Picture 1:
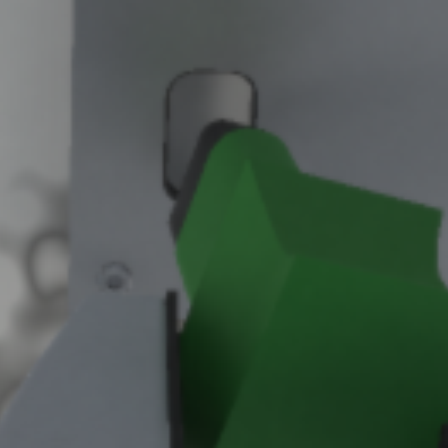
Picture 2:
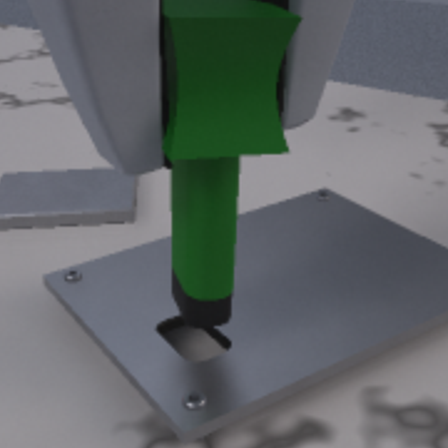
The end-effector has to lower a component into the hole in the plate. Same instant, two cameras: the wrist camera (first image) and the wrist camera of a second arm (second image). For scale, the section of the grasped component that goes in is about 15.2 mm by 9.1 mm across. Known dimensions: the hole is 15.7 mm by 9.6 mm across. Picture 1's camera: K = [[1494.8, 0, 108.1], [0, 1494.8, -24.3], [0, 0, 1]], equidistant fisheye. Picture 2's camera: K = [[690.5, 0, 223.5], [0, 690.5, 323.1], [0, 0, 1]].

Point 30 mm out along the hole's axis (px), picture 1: (237, 249)

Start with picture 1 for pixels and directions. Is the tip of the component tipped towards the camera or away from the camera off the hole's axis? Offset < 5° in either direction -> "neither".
neither
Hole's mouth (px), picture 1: (210, 139)
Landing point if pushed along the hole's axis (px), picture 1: (215, 157)

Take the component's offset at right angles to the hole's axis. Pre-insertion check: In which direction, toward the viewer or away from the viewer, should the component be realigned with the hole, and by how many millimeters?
Toward the viewer, 2.4 mm

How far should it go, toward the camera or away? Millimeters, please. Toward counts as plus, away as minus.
+2.4 mm
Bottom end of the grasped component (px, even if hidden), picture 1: (221, 183)

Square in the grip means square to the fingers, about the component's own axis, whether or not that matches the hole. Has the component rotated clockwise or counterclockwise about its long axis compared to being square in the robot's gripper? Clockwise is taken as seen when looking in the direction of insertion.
Clockwise
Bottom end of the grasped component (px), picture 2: (200, 307)
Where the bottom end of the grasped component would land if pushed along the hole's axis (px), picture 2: (202, 340)
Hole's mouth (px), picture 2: (193, 336)
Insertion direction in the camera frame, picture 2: [0.02, 0.83, 0.56]
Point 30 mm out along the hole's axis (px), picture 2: (185, 199)
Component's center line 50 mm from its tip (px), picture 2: (207, 33)
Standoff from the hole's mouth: 7.9 mm
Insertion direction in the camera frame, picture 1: [-0.03, -0.25, 0.97]

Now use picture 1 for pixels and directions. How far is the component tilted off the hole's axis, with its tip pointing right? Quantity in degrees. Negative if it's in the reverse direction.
-4

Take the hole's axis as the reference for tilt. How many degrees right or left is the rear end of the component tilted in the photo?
4° right.

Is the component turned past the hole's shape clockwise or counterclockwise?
clockwise

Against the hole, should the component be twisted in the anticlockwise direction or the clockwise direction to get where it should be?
anticlockwise

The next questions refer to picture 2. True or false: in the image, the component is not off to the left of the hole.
True

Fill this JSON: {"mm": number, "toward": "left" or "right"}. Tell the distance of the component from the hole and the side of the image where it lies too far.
{"mm": 1.8, "toward": "right"}
